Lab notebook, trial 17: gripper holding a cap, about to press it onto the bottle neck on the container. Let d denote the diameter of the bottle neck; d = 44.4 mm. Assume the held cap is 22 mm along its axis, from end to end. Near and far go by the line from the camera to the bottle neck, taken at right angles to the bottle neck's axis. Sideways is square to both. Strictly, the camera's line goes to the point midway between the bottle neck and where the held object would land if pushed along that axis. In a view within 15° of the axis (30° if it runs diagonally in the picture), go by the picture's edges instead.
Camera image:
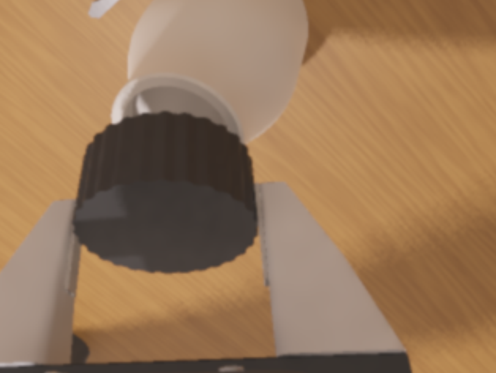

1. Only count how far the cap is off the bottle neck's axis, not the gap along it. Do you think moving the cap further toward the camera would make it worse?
Yes
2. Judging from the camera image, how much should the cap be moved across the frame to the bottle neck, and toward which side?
3 mm toward the left
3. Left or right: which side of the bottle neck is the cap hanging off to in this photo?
right
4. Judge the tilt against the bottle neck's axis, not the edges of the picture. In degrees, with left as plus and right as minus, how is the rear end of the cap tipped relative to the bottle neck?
-19°
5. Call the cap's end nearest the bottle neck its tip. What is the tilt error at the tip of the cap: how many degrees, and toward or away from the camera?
6° toward the camera
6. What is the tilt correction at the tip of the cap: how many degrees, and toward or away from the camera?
6° away from the camera
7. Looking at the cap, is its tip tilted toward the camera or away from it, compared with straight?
toward
